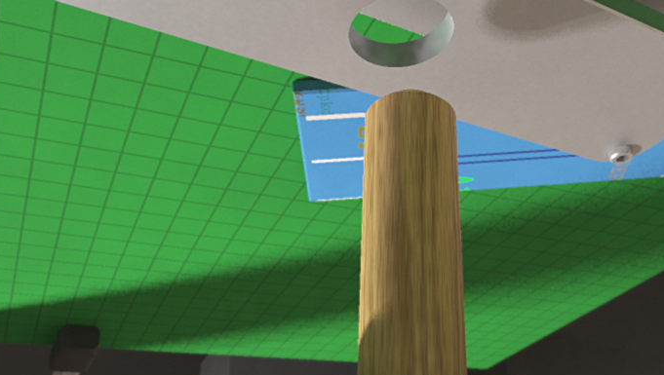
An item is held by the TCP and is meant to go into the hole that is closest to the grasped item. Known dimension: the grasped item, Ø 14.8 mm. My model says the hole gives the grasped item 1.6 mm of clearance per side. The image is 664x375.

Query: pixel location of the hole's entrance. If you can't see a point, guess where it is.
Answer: (401, 33)
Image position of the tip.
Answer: (410, 110)
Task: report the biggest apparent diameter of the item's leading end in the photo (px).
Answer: 66 px
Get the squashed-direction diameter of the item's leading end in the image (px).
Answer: 41 px
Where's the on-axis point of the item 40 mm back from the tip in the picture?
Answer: (412, 341)
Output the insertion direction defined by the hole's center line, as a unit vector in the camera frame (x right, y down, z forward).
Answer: [-0.10, -0.89, 0.45]
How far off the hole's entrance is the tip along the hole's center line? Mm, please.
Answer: 15.0 mm
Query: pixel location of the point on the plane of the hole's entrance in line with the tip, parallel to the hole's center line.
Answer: (401, 39)
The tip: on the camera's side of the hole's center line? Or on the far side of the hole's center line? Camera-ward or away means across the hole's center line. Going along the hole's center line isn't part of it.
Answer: Far side
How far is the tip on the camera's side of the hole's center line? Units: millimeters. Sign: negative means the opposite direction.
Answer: -1.7
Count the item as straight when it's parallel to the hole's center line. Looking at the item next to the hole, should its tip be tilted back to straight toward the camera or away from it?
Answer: Its tip should be tilted back toward the camera.
